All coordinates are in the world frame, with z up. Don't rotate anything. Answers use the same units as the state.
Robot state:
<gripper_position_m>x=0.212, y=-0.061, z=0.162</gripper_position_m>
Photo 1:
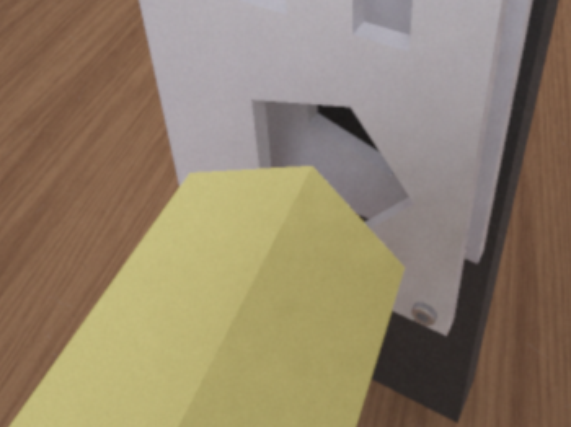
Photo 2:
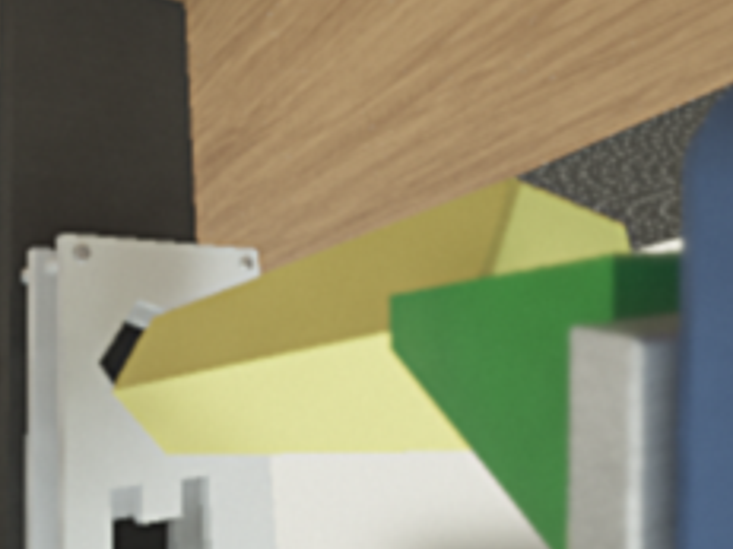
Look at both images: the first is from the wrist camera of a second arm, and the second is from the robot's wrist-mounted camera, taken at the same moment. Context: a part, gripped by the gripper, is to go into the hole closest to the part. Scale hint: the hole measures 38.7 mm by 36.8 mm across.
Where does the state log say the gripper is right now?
x=0.212, y=-0.061, z=0.162
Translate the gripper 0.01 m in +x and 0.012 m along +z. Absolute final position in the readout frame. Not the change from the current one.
x=0.222, y=-0.061, z=0.174
